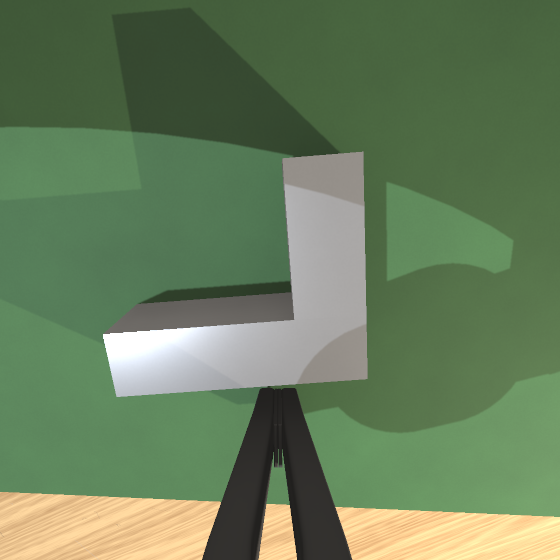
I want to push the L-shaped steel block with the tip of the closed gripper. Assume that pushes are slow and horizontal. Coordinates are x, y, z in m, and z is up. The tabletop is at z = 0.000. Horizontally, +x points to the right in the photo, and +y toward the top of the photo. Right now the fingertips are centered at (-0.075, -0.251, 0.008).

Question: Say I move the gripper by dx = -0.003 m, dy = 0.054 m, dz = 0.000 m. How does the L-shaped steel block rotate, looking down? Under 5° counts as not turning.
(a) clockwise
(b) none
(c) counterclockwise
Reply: b

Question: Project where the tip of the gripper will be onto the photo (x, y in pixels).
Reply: (271, 299)

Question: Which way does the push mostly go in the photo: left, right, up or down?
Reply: up

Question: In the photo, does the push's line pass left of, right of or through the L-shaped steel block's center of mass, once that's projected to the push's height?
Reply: Through it

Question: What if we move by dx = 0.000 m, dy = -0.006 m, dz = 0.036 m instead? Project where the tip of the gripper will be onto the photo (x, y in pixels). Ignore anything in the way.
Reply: (277, 477)

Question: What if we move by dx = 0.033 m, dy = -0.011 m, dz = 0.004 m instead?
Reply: (349, 433)
